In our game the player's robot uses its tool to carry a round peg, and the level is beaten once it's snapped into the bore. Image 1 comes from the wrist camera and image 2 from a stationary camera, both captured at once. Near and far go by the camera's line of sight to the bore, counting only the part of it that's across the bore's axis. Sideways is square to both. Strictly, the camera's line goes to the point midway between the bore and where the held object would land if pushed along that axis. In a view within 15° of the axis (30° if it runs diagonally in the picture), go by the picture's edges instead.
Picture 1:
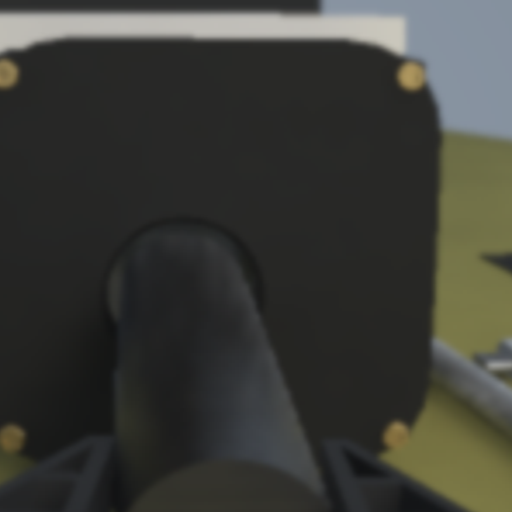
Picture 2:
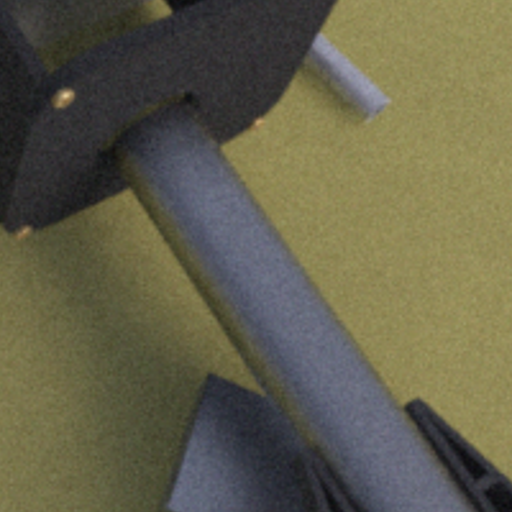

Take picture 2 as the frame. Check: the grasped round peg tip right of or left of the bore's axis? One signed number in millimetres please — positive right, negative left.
0.1
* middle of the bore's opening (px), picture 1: (182, 297)
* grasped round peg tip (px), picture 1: (183, 296)
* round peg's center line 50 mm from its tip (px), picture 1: (199, 397)
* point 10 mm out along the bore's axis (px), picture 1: (185, 313)
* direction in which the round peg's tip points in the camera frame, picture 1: [-0.03, -0.19, 0.98]
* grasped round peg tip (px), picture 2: (149, 131)
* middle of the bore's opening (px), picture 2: (148, 130)
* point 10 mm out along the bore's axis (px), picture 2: (174, 169)
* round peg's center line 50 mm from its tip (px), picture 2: (289, 337)
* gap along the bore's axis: 0.2 mm
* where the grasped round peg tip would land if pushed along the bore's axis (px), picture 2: (149, 130)
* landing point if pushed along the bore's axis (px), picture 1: (183, 296)
